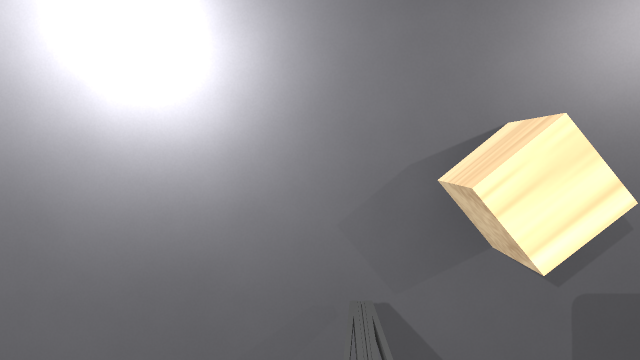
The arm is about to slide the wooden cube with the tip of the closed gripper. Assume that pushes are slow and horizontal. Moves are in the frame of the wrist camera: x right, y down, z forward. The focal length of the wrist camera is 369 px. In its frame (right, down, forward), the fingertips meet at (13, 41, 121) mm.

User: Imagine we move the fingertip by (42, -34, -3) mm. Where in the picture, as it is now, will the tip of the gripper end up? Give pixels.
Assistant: (493, 203)

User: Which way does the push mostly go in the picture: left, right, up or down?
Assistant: right

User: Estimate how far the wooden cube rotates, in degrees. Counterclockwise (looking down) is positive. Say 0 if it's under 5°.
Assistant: 0
